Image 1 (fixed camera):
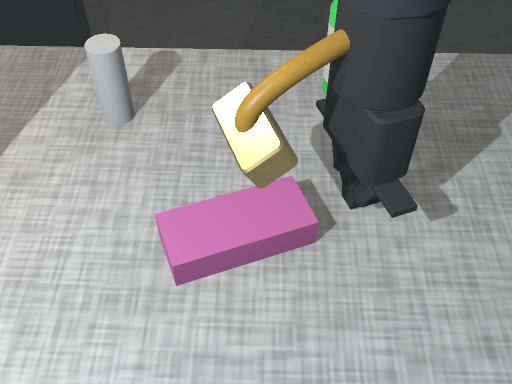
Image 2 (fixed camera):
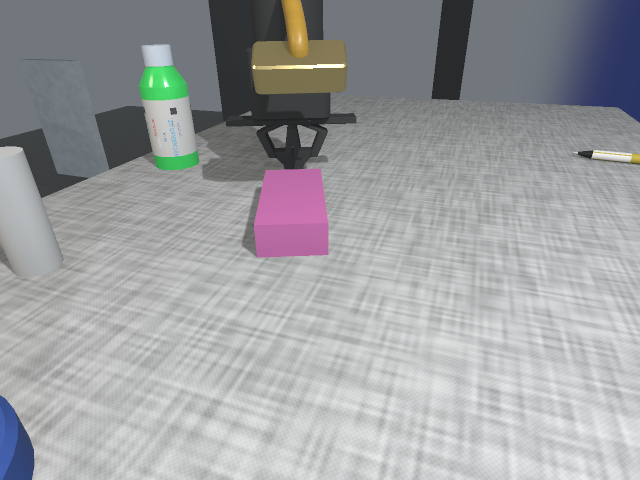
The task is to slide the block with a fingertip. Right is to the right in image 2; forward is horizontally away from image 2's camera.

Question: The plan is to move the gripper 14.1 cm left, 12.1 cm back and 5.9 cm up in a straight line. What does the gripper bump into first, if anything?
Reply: Nothing
